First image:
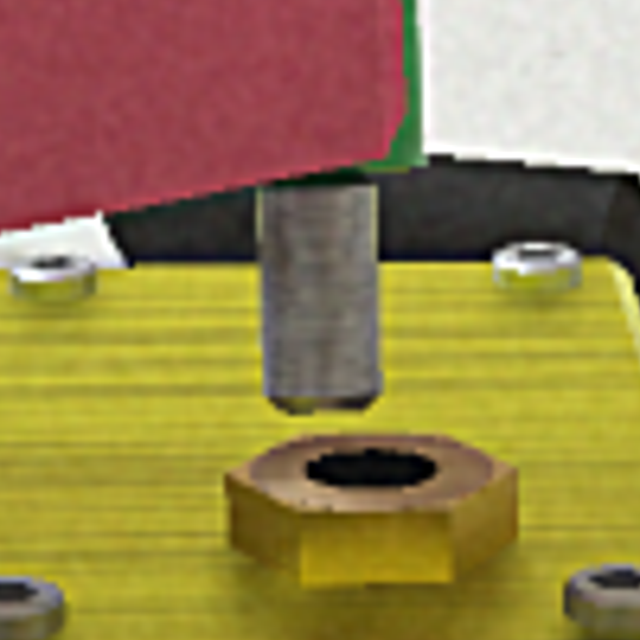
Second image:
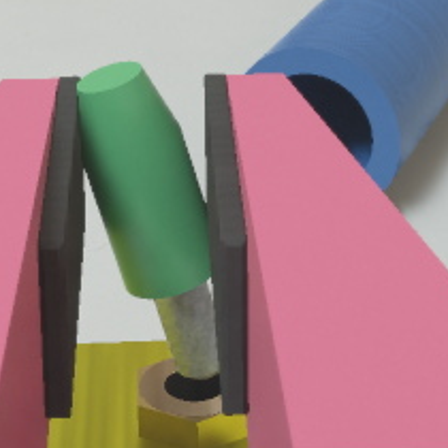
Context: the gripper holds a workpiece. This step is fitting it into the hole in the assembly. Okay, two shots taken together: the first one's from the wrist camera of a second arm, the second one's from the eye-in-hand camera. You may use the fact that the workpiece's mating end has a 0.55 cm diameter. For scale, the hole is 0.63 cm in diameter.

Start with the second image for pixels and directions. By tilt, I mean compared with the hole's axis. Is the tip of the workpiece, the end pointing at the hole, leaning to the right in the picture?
Yes
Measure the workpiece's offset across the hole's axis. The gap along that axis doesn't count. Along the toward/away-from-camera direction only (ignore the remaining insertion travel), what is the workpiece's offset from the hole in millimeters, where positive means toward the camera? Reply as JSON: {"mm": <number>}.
{"mm": 2.2}
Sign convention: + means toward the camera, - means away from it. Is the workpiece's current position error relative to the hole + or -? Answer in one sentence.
The error is +.
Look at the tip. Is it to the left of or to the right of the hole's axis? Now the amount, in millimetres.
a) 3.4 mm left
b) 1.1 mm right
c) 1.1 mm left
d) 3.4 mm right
b
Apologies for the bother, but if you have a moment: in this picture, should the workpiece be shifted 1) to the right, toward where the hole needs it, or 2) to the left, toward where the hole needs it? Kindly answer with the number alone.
2
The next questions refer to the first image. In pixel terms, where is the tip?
(323,412)
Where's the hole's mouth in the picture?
(371,470)
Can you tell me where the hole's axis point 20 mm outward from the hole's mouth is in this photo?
(367,44)
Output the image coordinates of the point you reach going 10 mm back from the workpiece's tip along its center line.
(316,192)
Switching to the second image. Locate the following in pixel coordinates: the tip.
(205,367)
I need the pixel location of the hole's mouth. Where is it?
(195,384)
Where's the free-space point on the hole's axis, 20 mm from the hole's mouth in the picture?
(188,199)
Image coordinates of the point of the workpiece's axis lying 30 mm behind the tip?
(114,94)
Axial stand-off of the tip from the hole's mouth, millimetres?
3.2 mm
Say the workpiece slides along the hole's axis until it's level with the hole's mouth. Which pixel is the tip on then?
(206,396)
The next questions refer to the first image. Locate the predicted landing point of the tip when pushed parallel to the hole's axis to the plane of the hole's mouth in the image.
(323,478)
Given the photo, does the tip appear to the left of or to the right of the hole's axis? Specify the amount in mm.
left, 2.2 mm
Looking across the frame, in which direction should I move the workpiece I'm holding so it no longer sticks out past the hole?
To the right.
